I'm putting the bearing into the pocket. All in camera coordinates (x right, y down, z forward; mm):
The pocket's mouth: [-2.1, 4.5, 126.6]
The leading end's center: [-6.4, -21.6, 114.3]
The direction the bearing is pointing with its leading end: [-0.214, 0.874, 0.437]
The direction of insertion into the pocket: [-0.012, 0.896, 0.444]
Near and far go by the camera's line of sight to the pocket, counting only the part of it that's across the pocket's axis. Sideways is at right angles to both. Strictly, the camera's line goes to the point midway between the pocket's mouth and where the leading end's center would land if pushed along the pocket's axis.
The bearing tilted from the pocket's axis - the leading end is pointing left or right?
left

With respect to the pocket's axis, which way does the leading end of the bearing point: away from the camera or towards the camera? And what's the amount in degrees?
0.6 degrees away

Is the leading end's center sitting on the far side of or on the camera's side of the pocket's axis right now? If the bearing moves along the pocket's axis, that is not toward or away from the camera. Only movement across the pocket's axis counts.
far side

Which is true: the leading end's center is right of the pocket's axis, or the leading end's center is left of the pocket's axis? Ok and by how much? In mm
4.6 mm left
